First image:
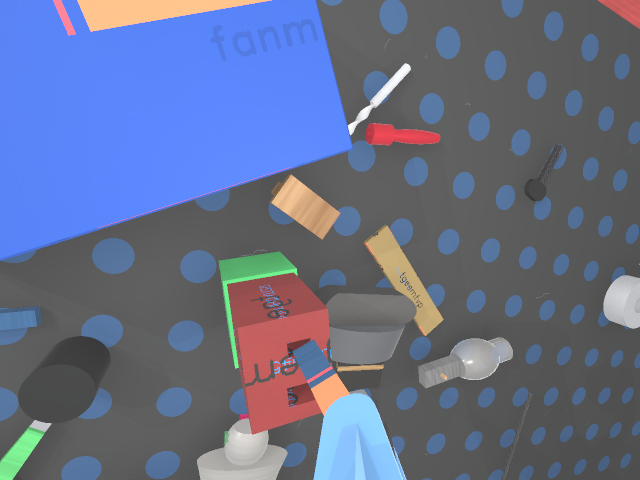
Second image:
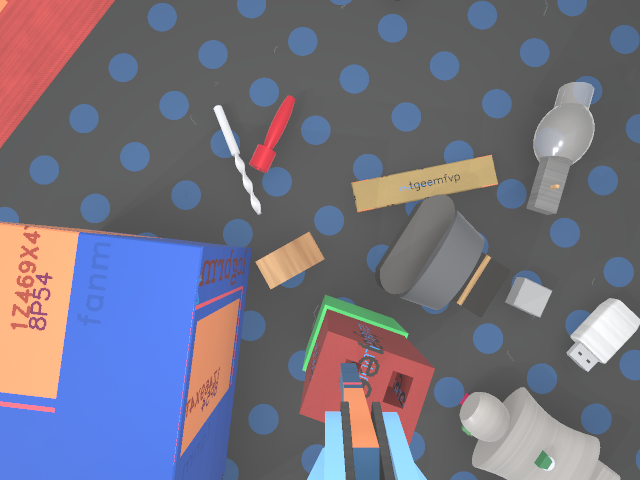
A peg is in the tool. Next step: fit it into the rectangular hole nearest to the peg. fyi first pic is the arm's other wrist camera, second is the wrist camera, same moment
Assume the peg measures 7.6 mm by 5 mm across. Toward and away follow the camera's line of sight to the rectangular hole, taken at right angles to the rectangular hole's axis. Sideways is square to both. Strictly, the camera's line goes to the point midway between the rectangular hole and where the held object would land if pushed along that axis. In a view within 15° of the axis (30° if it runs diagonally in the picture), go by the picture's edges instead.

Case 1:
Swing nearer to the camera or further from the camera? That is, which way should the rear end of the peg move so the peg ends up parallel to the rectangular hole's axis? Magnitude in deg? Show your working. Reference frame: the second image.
If it were straight, the peg would be seen about 20° from end-on
It's seen about 21° from end-on
Its rear end leans 21 - 20 = 1° further from the camera, so its tip points nearer to the camera
Answer: Nearer, 1°
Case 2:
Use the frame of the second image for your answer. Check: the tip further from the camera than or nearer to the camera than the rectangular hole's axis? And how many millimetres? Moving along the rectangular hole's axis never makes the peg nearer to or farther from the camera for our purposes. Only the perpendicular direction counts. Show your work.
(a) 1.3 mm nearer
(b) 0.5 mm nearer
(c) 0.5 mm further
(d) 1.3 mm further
The second image: tip at (347, 375), rectangular hole at (350, 372)
The first image: tip at (306, 351), rectangular hole at (299, 348)
Let g be the gap along the axis, d the offset away from the second image's camera, and s the offset to the right in the second image
s ≈ -0.9 mm
In the second image it looks 0.5 mm out along the axis: 0.34 g + 0.94 d + 0.01 s = 0.5
In the first image it looks 1.9 mm out along the axis: 0.54 g + 0.13 d + 0.83 s = 1.9
Solving: g = 5.2 mm, d = -1.3 mm
Answer: a
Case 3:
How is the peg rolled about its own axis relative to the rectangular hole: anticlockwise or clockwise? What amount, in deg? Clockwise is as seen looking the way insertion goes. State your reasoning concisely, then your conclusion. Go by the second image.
Across its tip, its midline runs from (340, 374) to (355, 375)
Matched to the rectangular hole, that would run from (340, 372) to (355, 377)
So it's rolled about 19° anticlockwise
Answer: Anticlockwise, 19°
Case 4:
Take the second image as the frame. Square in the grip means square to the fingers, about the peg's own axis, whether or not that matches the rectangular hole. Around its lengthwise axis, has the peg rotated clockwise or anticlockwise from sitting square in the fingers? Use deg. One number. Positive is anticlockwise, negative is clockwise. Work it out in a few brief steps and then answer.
Across its tip, its midline runs from (340, 374) to (355, 375)
Square in the fingers, that would run from (340, 374) to (355, 375)
So it's rolled about 0°
Answer: 0
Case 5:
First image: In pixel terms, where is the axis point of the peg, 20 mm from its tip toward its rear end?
(328, 389)
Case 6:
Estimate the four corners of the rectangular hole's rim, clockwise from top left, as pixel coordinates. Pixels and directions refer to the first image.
(287, 343), (310, 338), (311, 352), (288, 358)
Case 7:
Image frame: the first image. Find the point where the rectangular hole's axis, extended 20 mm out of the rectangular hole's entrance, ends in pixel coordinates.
(319, 383)
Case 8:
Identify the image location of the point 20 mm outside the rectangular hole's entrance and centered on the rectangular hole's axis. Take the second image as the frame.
(355, 398)
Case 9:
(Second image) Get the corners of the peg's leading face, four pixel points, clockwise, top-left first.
(340, 363), (355, 363), (355, 386), (340, 386)
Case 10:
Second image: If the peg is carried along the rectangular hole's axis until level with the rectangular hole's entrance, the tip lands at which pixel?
(346, 369)
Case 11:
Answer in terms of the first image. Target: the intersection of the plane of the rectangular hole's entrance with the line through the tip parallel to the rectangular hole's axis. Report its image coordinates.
(301, 343)
